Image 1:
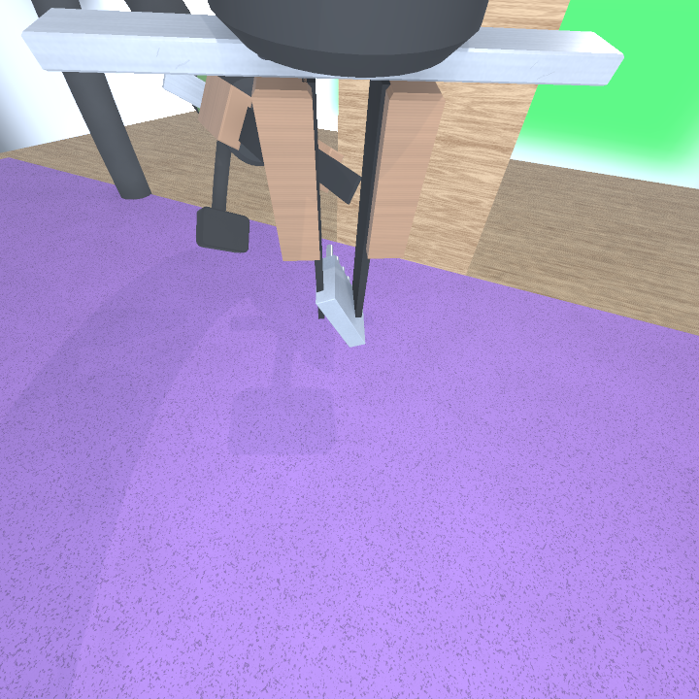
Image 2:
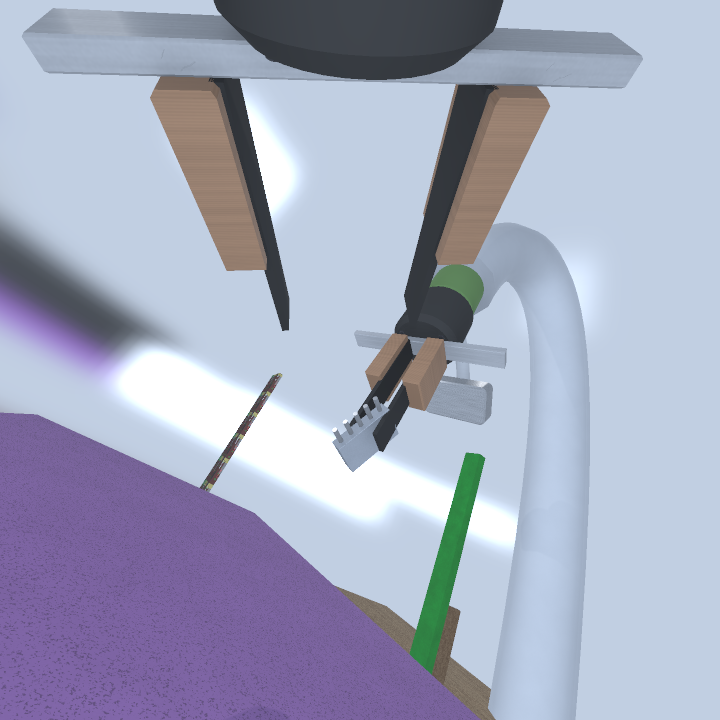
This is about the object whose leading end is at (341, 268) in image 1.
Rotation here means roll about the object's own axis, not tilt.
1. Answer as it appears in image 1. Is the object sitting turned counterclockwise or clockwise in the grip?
Counterclockwise
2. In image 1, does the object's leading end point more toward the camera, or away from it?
Away
